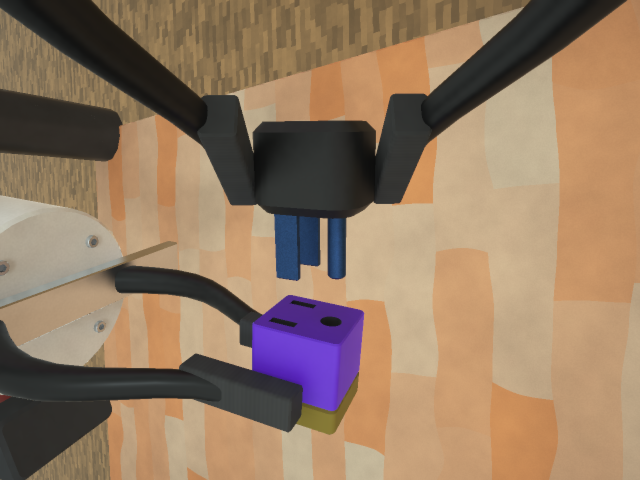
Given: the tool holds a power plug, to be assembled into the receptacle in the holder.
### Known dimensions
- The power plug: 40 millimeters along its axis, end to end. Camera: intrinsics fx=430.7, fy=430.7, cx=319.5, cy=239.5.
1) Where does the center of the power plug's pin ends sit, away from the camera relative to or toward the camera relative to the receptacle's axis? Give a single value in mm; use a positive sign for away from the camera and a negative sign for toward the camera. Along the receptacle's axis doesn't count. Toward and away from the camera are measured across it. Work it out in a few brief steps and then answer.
Leading end at (316, 274), receptacle at (310, 316)
Gap along the axis ≈ 11.5 mm
Pushed straight in, it lands at (314, 313)
Its miss has a component of 3.6 px away from the camera
Scale that way ≈ 1.63 px/mm
Offset = 3.6 / 1.63 = 2.2 mm
Answer: +2.2
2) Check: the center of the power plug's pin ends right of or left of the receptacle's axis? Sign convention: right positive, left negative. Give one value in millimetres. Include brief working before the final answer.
Leading end at (316, 274), receptacle at (310, 316)
Gap along the axis ≈ 11.5 mm
Pushed straight in, it lands at (314, 313)
Its miss has a component of 3.5 px right
Scale that way ≈ 3.66 px/mm
Offset = 3.5 / 3.66 = 1.0 mm
Answer: +1.0
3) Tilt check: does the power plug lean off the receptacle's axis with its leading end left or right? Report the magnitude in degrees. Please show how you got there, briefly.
Leading end at (316, 274)
30 mm back along its center line: (315, 160)
If it were straight, that would be at (322, 161)
The difference has a component of 7.3 px left
At about 4.0 px/mm, that's 7.3 / 4.0 = 1.8 mm
Its back end leans asin(1.8 / 30) = 3° that way, so its leading end points right
Answer: 3° right
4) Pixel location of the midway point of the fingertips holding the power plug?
(315, 188)
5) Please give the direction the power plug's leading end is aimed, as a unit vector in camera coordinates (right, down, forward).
[0.01, 0.97, 0.25]
